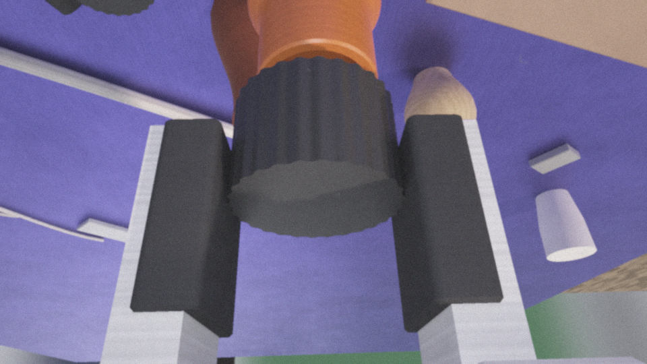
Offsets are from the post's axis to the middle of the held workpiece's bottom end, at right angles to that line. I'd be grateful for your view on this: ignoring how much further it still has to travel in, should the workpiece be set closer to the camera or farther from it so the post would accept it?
farther

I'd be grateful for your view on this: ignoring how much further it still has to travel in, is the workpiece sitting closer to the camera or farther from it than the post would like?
closer

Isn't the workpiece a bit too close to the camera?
Yes

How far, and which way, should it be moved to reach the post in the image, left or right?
0.8 mm right

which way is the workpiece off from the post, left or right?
left

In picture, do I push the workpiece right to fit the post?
Yes
